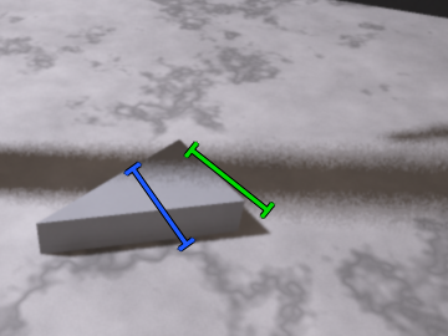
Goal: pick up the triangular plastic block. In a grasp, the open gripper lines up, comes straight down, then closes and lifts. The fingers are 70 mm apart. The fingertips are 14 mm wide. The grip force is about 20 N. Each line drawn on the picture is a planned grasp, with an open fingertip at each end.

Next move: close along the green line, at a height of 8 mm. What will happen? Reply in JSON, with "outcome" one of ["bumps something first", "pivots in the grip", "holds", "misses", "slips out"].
{"outcome": "misses"}
